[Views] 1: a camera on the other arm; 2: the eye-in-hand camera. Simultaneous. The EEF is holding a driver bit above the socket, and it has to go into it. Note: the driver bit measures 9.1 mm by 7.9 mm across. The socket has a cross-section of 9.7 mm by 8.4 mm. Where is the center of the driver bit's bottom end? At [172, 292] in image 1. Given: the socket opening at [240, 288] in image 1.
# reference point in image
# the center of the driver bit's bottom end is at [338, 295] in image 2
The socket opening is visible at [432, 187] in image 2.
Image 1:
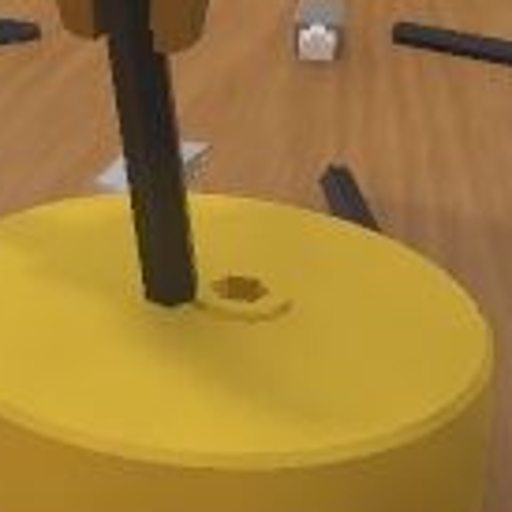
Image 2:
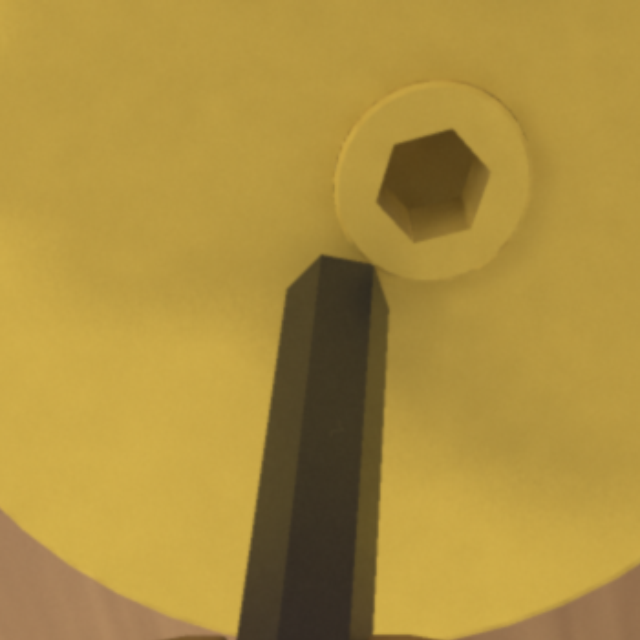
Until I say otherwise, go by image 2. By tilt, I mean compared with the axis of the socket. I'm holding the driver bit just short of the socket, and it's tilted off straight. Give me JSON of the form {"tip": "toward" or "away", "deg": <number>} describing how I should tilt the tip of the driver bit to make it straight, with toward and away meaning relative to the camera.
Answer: {"tip": "away", "deg": 13}

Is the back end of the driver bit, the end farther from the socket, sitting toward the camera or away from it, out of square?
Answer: Away from it

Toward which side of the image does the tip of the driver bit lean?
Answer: Right

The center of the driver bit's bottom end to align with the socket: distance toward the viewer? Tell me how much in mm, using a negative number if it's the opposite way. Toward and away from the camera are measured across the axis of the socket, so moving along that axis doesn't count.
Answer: 8

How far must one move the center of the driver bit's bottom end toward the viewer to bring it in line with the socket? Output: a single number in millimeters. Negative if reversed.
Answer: 8
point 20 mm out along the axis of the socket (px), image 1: [244, 166]
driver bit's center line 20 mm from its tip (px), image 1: [156, 180]
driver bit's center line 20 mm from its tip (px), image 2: [324, 435]
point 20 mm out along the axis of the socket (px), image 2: [449, 257]
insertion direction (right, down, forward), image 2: [0.08, -0.53, 0.84]
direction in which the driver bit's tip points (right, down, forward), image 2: [0.12, -0.72, 0.69]
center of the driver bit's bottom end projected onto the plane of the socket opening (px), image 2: [338, 292]
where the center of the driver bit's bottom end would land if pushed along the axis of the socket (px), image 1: [172, 298]

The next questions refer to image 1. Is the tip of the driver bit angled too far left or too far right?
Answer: Too far right
